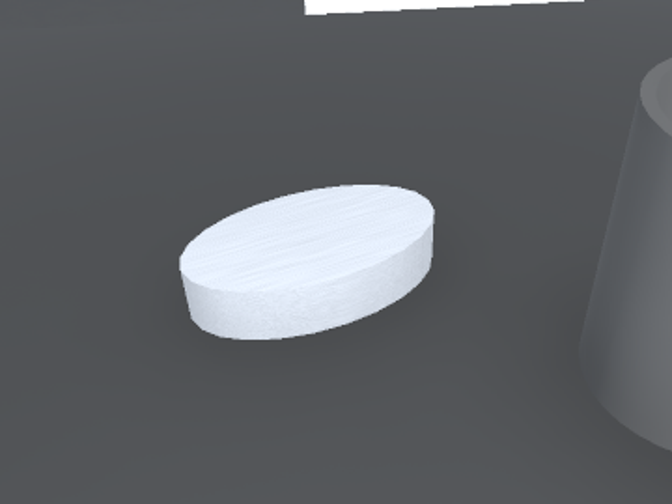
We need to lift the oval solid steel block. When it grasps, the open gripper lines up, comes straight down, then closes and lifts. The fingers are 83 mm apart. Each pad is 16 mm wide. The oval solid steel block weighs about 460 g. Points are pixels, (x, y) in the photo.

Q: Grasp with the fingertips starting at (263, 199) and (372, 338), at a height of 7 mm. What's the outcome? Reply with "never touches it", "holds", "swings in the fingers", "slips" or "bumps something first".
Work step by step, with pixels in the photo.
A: Way in: clear.
The fingers overlap it by 12 mm from their tips.
Width at the pads: 47 mm
Once gripped, the pads press on it head-on.
Weight: about 460 g
Center of mass: (314, 257), 0 mm horizontally from the middle of where it's gripped
The pads can hold that.
Answer: holds
